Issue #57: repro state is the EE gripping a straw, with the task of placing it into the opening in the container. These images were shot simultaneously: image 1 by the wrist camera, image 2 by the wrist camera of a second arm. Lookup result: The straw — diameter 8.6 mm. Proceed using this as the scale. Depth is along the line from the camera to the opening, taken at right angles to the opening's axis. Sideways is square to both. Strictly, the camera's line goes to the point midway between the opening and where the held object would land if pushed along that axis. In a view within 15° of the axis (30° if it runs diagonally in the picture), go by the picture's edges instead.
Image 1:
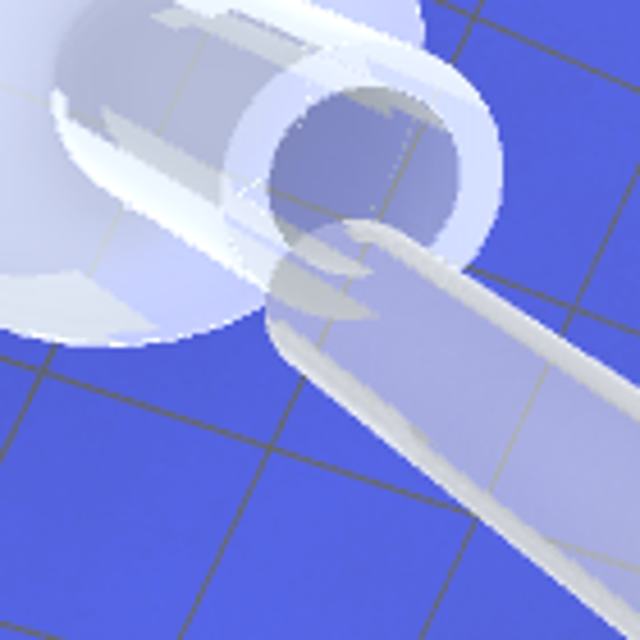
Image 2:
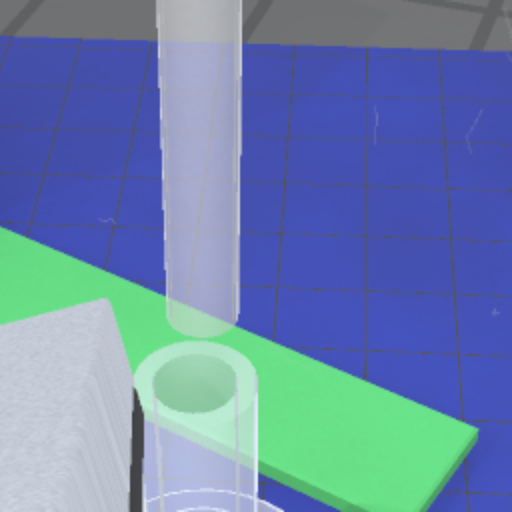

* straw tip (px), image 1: [349, 300]
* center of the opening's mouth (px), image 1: [365, 181]
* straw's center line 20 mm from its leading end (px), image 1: [490, 403]
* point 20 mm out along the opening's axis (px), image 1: [513, 257]
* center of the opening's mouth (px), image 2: [195, 383]
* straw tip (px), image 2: [202, 314]
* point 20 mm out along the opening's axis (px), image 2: [190, 251]
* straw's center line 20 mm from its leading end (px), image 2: [201, 173]
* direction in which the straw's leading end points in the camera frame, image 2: [-0.01, 0.72, 0.70]
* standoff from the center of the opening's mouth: 5.9 mm
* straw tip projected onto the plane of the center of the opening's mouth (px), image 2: [203, 351]
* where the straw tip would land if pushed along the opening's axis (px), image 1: [309, 276]
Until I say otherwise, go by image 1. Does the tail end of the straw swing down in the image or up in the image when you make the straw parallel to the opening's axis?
up
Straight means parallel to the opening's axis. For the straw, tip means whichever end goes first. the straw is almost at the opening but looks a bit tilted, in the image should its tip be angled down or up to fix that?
its tip should be angled down.
